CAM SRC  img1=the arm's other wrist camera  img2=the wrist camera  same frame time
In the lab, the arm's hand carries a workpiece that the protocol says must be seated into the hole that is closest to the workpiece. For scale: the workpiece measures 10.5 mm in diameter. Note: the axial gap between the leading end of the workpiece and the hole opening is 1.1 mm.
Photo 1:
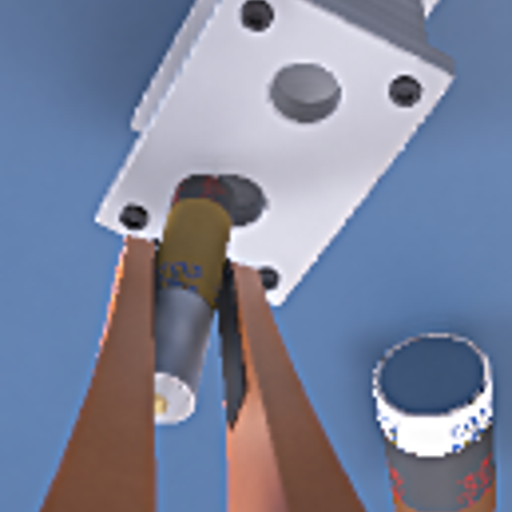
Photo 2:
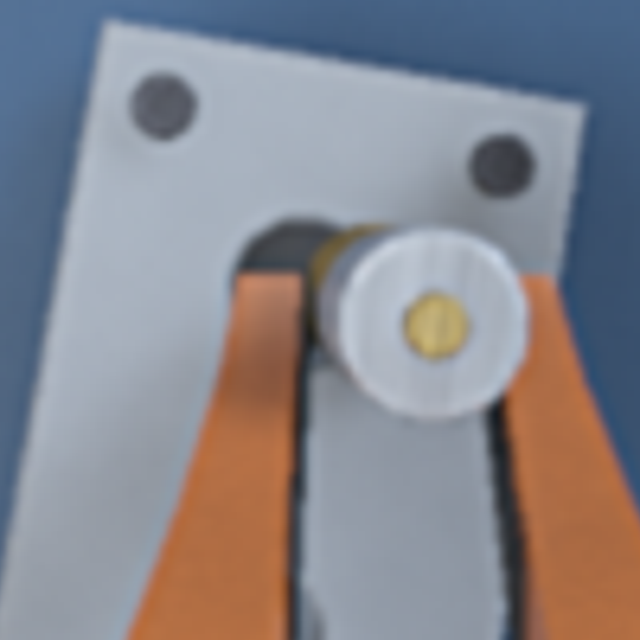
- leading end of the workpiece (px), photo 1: (205, 197)
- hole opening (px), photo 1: (232, 202)
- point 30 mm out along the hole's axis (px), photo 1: (205, 331)
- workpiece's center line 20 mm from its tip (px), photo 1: (185, 280)
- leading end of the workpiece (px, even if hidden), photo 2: (367, 295)
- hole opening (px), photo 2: (303, 294)
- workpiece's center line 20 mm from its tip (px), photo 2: (393, 307)
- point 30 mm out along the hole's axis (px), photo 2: (331, 312)
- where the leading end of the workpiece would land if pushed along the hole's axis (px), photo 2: (366, 295)
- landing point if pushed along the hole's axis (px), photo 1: (206, 193)
